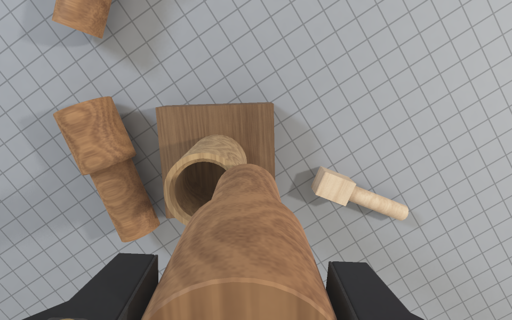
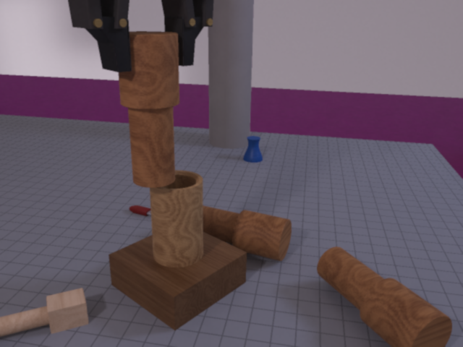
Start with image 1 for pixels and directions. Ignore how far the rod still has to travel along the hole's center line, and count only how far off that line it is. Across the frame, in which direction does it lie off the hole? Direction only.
right

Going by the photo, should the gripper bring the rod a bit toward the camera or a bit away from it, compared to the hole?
A bit away from the camera, 6.6 mm.

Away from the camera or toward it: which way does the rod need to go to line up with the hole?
away
